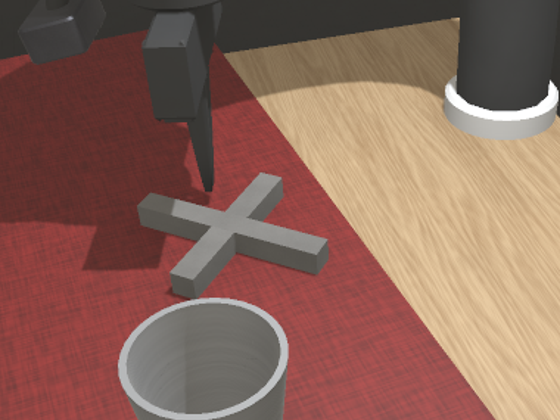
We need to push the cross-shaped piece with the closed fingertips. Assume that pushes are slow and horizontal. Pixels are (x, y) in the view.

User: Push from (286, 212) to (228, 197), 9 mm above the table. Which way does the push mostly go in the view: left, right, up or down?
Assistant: left

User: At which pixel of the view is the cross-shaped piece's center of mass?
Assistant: (230, 232)

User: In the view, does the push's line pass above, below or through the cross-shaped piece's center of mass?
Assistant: Above it

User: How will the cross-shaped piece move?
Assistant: It slides, and turns counterclockwise by about 25° (seen from above).
